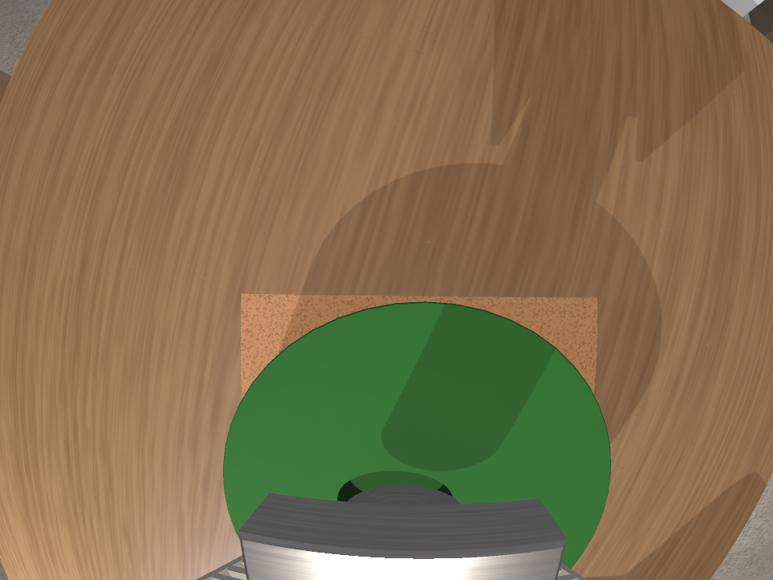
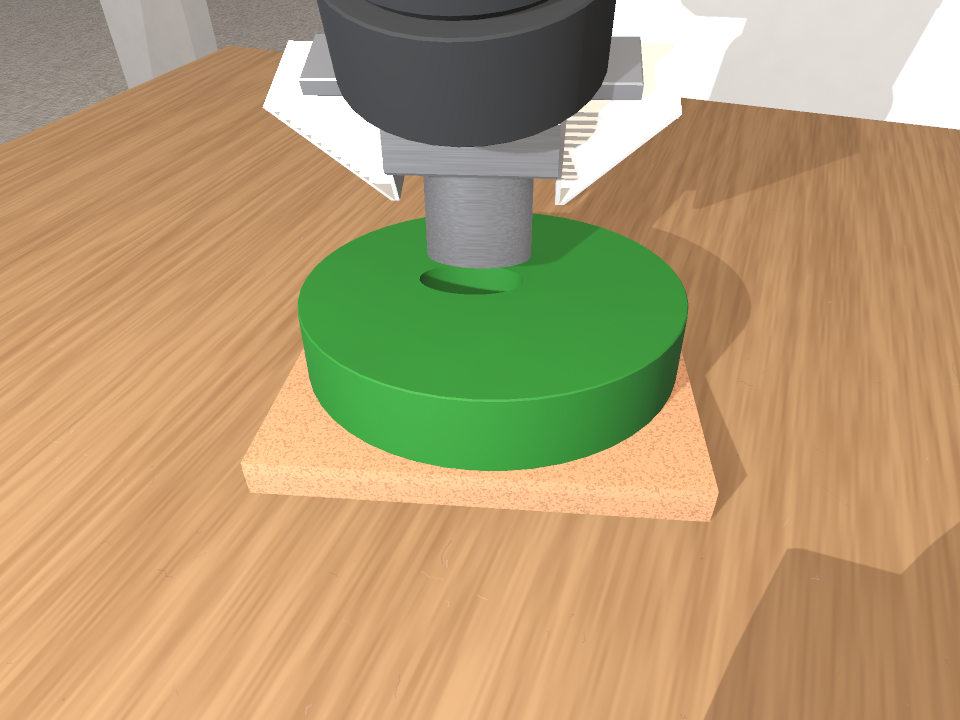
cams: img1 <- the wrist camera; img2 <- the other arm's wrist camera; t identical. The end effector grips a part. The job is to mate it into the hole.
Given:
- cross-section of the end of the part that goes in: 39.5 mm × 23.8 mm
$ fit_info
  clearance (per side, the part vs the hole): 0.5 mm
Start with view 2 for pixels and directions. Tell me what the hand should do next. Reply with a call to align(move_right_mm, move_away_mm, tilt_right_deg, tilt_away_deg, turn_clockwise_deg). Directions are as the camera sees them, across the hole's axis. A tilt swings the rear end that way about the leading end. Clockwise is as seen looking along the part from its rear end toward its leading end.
align(-3.1, 0.0, 0, 0, 0)

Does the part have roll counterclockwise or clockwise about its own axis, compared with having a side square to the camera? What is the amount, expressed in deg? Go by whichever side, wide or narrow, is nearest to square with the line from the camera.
5.6° clockwise
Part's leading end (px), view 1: (403, 516)
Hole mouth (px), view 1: (395, 502)
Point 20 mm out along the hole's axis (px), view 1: (392, 532)
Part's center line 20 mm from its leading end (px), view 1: (402, 552)
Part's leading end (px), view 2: (478, 254)
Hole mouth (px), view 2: (471, 279)
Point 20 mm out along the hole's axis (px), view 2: (470, 231)
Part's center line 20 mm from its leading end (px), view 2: (478, 204)
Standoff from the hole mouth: 10.6 mm
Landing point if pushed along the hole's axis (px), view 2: (479, 279)
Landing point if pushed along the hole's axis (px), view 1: (404, 501)
